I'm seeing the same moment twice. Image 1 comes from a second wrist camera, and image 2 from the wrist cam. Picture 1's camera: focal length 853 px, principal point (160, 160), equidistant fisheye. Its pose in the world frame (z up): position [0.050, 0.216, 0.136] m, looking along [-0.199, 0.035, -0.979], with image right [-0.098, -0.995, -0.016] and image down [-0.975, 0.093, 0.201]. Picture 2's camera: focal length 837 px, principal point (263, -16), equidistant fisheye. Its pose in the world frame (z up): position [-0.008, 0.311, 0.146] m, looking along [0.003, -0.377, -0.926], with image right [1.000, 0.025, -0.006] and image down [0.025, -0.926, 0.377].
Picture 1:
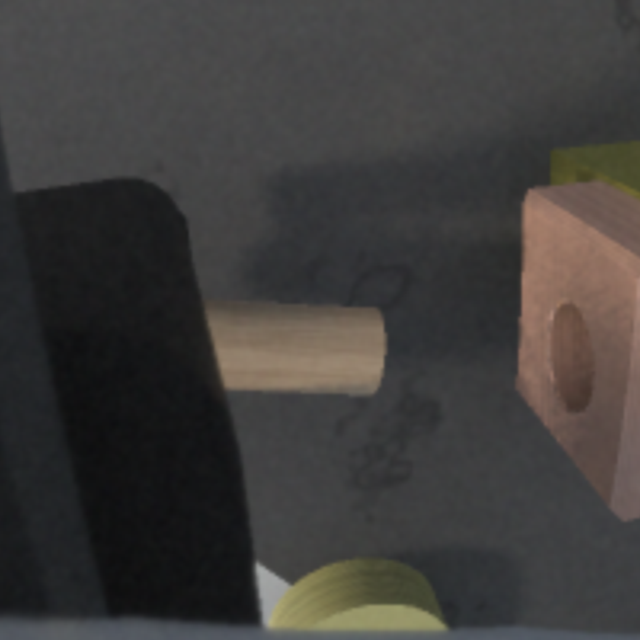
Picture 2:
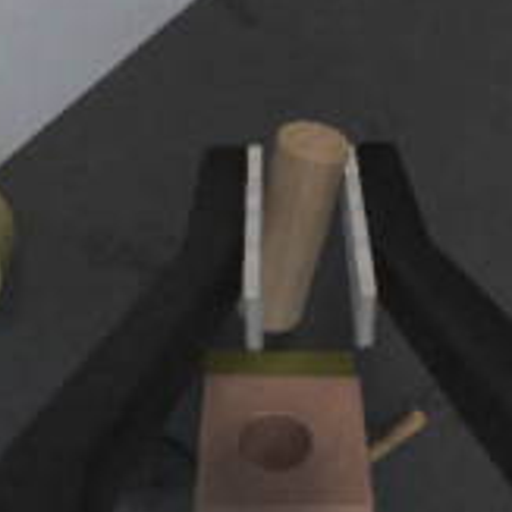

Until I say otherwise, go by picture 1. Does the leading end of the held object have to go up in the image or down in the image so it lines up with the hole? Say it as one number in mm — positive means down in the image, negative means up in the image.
+5.0

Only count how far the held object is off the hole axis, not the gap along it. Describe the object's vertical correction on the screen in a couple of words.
Move it down

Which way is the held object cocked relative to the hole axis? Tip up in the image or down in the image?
Down

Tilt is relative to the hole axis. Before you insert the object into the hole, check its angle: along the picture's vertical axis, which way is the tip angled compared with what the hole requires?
Down

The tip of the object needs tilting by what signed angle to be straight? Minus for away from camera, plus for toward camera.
+4.3°

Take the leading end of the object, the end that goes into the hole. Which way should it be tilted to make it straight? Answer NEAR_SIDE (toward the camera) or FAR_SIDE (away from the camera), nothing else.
NEAR_SIDE

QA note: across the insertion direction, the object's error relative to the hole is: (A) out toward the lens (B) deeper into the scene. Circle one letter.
B

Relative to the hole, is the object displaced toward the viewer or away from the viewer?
Away from the viewer
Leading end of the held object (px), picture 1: (373, 351)
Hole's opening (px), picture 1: (568, 358)
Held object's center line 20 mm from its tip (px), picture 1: (238, 345)
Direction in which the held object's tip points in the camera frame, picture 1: [1.00, 0.07, 0.00]
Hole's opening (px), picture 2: (275, 440)
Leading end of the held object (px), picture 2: (269, 308)
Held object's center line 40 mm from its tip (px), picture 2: (313, 146)
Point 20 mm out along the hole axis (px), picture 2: (278, 379)
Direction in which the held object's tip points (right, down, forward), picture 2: [-0.19, 0.91, 0.37]
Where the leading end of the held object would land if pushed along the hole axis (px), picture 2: (265, 386)
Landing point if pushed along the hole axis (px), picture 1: (528, 330)
